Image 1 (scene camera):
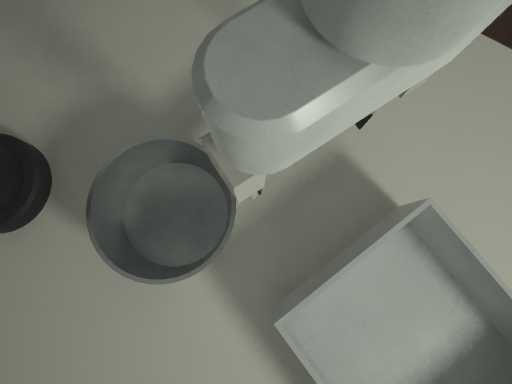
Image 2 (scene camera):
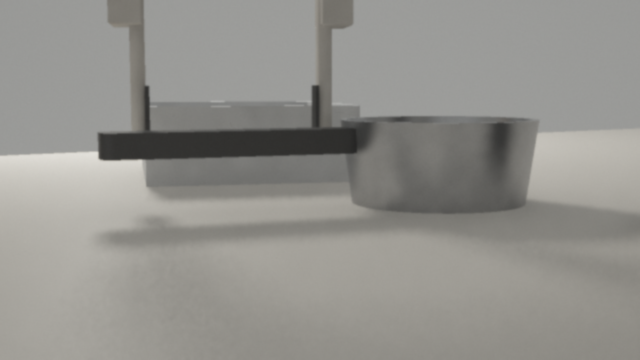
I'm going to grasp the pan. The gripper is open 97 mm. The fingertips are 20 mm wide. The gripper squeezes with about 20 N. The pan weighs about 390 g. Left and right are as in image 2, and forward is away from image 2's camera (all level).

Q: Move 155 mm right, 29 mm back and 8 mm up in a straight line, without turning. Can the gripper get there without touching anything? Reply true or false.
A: false
